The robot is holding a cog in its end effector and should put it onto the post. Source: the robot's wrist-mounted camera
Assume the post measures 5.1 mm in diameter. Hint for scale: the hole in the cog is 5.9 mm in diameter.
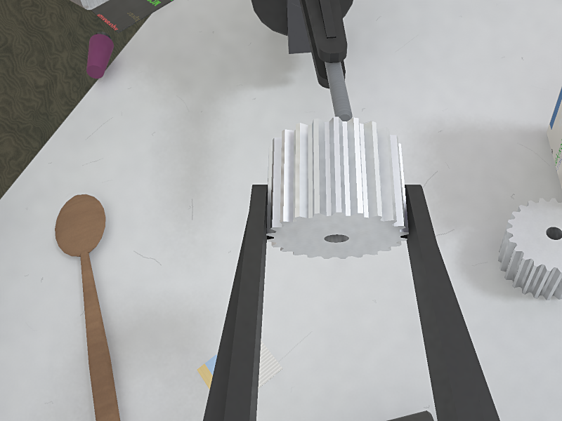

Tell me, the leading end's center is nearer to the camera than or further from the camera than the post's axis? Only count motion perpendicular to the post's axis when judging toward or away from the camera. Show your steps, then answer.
Leading end at (334, 152), post at (344, 118)
Gap along the axis ≈ 21.0 mm
Pushed straight on, it lands at (324, 98)
Its miss has a component of 23.5 px nearer to the camera
Scale that way ≈ 2.59 px/mm
Offset = 23.5 / 2.59 = 9.1 mm
=> Nearer
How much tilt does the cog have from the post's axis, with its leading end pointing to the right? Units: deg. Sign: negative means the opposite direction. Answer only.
+8
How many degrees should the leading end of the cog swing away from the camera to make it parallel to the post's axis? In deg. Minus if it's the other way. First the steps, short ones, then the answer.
Leading end at (334, 152)
20 mm back along its center line: (336, 225)
If it were straight, that would be at (345, 215)
The difference has a component of 11.6 px further from the camera
At about 2.45 px/mm, that's 11.6 / 2.45 = 4.7 mm
Its back end leans asin(4.7 / 20) = 14° that way, so its leading end points nearer to the camera
=> +14
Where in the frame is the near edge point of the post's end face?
(343, 114)
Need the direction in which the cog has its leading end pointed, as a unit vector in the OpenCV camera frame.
[0.01, -0.92, 0.40]
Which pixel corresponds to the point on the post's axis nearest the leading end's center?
(355, 171)
